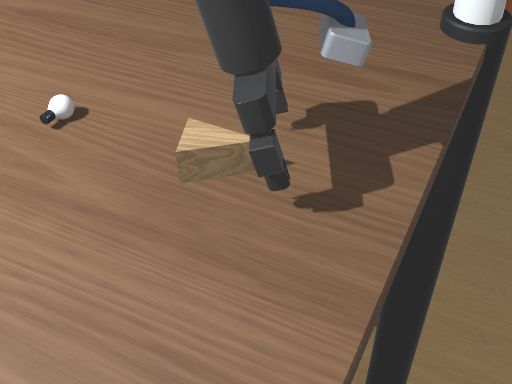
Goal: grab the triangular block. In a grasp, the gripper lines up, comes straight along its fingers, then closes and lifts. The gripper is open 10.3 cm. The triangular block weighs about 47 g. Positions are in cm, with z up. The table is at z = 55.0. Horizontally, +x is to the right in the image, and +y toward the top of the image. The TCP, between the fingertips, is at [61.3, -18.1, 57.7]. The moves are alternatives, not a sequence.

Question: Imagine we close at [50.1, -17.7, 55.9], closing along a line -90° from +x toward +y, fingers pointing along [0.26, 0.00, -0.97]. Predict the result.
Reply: The fingers miss it, and close on air.

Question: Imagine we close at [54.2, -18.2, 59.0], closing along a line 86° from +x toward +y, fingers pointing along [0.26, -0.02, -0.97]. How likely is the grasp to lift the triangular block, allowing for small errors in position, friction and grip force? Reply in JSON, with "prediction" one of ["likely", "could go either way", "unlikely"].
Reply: {"prediction": "could go either way"}

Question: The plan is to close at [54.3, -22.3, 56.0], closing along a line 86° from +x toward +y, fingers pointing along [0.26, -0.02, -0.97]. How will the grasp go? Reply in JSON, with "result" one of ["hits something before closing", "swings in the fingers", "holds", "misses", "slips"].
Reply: {"result": "hits something before closing"}

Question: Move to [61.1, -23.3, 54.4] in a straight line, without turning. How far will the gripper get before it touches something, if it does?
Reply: About 4.6 cm

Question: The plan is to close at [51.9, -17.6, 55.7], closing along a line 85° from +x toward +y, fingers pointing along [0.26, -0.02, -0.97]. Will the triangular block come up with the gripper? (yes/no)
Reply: yes

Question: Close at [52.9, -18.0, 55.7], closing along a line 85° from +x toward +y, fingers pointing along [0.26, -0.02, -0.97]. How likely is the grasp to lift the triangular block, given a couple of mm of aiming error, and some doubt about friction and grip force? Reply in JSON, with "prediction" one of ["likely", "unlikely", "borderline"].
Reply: {"prediction": "likely"}

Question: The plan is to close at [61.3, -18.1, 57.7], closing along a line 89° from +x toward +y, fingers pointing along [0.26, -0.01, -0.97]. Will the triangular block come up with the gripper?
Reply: No.

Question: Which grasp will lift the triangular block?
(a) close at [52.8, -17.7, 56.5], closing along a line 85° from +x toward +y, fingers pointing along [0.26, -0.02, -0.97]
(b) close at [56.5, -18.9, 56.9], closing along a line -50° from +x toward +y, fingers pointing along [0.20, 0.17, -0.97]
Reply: (a)

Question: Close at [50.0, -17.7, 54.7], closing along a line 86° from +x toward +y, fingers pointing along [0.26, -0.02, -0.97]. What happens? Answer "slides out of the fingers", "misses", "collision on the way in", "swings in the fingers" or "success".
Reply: collision on the way in
